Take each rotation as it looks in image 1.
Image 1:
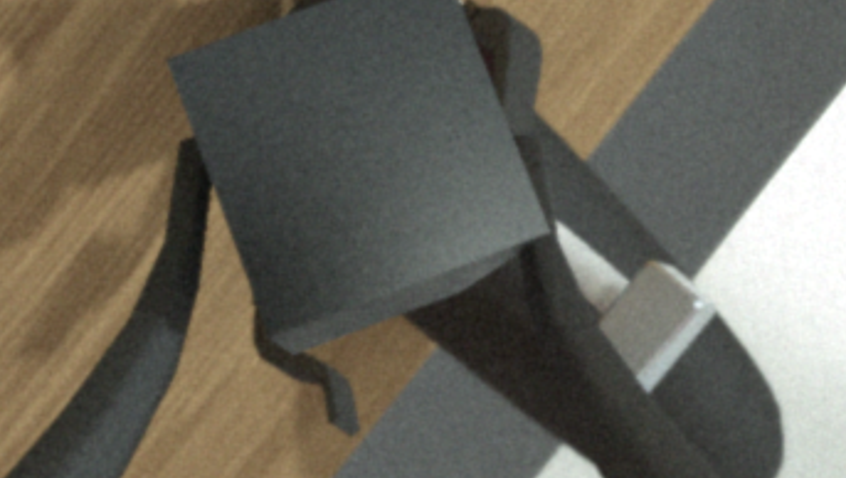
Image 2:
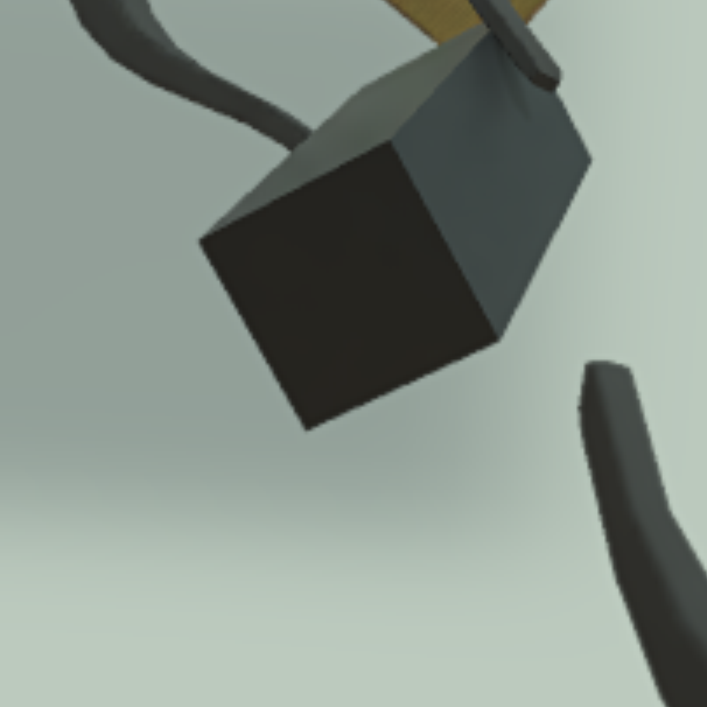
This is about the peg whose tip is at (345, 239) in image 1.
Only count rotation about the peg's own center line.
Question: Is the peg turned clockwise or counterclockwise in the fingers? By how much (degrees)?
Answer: counterclockwise, 21°
